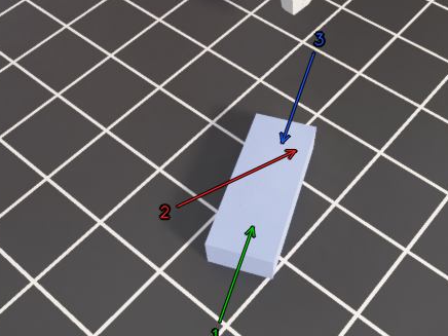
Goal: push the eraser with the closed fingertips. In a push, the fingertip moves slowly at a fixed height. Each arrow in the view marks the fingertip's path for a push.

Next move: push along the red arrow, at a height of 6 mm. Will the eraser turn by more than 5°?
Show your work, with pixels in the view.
The push goes from (177, 206) to (295, 150).
In the view, it goes mostly right.
The center of mass is at (264, 191).
The push's line passes above the center of mass.
Pushing right, above the center of mass, turns it clockwise.
Answer: Yes.
